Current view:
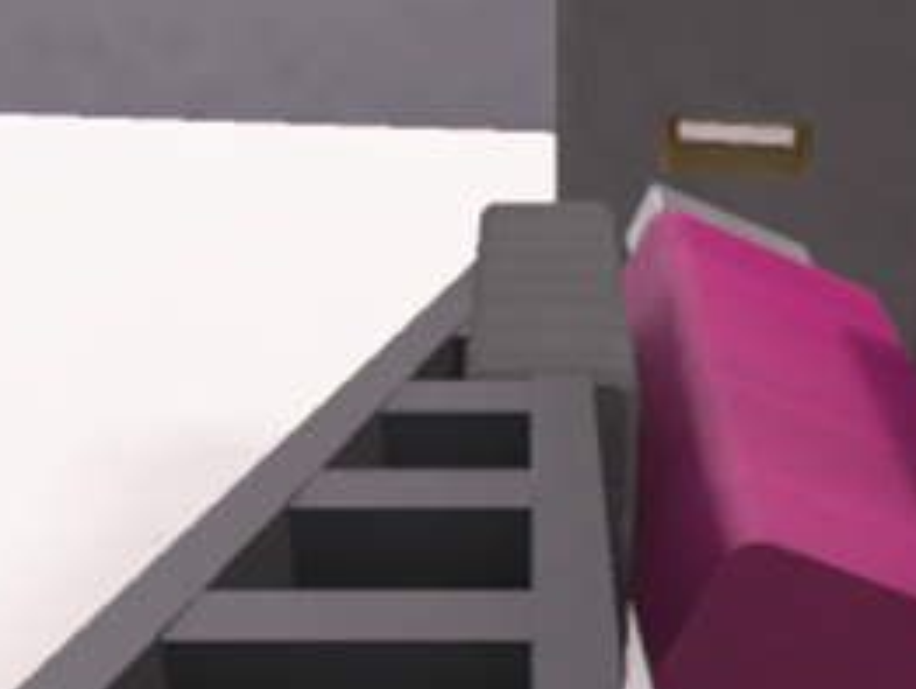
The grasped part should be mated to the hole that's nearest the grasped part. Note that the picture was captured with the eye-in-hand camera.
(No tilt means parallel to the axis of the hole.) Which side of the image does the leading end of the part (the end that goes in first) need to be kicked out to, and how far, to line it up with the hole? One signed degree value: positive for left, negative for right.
-10.6°
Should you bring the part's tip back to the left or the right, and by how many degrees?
The right, 10.6°
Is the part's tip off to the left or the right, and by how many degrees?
The left, 10.6°
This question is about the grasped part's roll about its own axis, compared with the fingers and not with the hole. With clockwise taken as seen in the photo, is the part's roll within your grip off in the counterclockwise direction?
No
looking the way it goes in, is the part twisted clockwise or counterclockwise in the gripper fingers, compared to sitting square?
clockwise
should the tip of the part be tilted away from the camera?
no
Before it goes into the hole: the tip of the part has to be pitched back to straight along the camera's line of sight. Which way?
Toward the lens
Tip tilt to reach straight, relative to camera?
2.1° toward the camera.
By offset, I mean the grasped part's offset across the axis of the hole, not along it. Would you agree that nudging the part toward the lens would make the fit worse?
Yes
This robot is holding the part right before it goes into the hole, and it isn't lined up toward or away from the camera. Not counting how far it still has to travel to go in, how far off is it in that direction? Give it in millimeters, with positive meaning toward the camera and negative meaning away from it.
+0.9 mm
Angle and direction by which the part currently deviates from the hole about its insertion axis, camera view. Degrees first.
23.6° clockwise
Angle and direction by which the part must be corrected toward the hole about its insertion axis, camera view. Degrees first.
23.6° counterclockwise
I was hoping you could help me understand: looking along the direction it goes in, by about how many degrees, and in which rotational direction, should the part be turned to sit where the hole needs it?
23.6° counterclockwise
